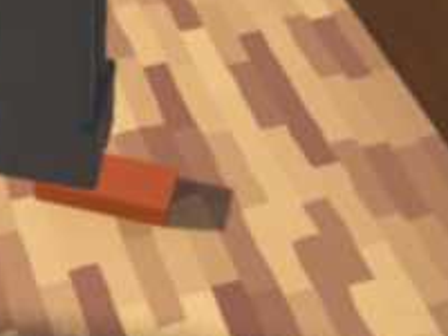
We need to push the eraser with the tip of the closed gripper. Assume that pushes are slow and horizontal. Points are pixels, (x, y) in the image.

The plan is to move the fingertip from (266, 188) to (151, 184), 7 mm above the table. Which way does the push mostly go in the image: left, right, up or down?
left

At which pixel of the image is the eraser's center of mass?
(106, 183)

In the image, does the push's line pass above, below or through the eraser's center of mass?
Through it

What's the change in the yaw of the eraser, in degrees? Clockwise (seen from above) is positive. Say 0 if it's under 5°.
0
